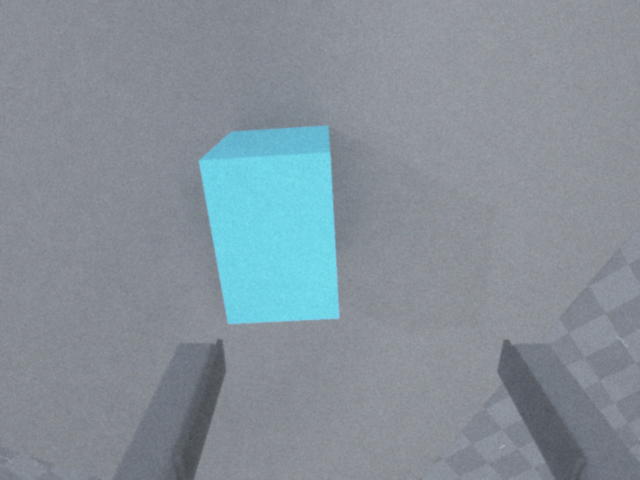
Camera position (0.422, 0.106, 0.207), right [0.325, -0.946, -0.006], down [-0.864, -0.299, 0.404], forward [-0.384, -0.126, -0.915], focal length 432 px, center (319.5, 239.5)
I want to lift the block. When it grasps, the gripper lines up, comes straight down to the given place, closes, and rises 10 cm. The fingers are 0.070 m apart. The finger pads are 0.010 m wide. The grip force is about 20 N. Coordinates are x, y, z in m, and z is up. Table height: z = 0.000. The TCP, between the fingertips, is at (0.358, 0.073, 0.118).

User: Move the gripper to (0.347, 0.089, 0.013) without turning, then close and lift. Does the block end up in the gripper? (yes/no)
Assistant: yes
